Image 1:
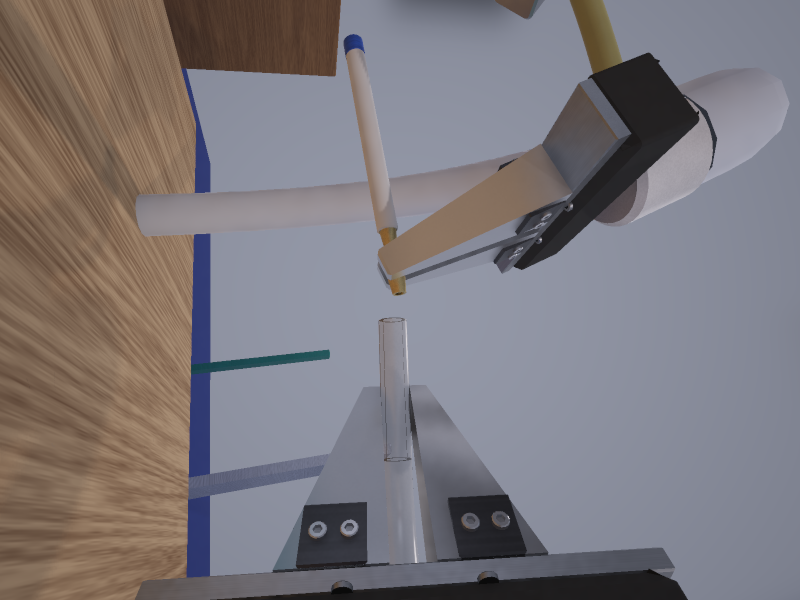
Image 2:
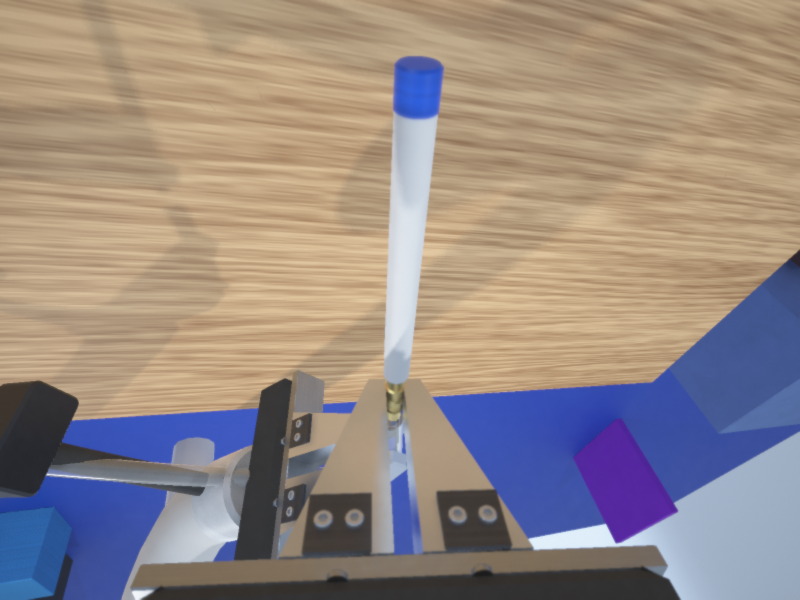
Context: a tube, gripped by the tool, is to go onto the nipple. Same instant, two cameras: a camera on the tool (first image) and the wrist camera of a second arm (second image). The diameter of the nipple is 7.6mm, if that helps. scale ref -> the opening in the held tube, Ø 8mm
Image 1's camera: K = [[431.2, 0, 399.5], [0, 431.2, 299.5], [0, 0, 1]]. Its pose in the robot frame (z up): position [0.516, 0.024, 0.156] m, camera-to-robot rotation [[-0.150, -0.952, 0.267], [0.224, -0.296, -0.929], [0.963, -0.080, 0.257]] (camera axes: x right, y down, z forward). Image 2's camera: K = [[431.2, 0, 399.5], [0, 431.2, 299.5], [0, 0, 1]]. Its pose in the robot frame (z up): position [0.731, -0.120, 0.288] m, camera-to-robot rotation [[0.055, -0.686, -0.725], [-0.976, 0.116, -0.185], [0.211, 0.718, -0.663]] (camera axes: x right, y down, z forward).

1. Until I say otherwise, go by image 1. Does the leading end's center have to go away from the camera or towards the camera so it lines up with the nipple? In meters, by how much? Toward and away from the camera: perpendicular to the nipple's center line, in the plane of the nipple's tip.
away, 0.001 m
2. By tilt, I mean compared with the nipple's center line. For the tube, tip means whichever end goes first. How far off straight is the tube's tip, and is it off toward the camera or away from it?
2°, toward the camera
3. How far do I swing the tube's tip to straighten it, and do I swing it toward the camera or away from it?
2°, away from the camera
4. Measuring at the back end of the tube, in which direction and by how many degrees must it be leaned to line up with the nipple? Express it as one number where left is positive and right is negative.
-8°
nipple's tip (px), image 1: (399, 293)
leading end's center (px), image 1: (392, 320)
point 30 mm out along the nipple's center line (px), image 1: (412, 363)
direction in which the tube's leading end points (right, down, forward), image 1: [-0.04, -0.97, 0.23]
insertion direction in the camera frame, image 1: [-0.18, -0.95, 0.26]
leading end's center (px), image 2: (390, 417)
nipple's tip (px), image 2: (393, 414)
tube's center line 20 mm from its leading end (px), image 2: (390, 433)
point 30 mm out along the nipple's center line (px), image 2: (390, 448)
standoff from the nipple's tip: 0.011 m
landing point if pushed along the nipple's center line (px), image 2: (391, 404)
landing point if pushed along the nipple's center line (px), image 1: (388, 294)
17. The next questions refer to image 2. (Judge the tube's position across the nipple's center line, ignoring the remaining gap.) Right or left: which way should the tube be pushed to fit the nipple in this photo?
It should be pushed to the right.
